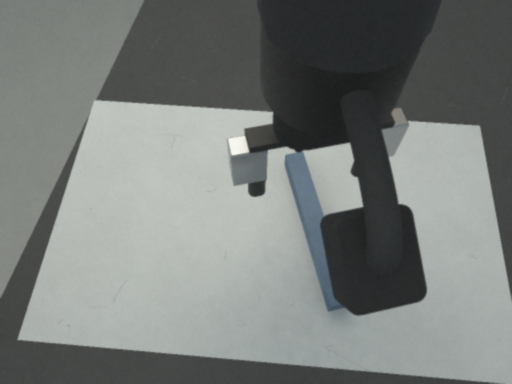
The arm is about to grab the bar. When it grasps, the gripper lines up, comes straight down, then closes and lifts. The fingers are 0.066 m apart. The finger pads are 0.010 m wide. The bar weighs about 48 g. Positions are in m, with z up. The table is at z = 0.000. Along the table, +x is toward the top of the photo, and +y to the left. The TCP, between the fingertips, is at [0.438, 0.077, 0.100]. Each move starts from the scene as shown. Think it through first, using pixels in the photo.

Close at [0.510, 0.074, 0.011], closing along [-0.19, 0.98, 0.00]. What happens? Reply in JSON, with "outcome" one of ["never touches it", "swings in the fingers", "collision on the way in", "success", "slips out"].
Open fingertips: [265, 166] and [330, 155]
Their height above the table: 0.011 m
Way in: clear.
The fingers overlap it by 0.008 m from their tips.
Width at the pads: 0.017 m
Once gripped, the pads press on it head-on.
Weight: about 48 g
Center of mass: [314, 226], 0.071 m horizontally from the middle of where it's gripped
The pads can hold that.
Answer: {"outcome": "success"}

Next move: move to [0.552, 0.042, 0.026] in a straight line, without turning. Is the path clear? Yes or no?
Path of the gripper's tip: [308, 181] to [328, 117]
Height above the table: 0.100 m to 0.026 m
Nothing is in the way.
Answer: Yes

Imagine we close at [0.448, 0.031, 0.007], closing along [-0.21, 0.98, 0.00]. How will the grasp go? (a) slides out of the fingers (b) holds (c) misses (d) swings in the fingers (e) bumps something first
Open fingertips: [312, 226] and [379, 213]
Their height above the table: 0.007 m
Way in: a finger hits the bar at [308, 218].
Answer: e
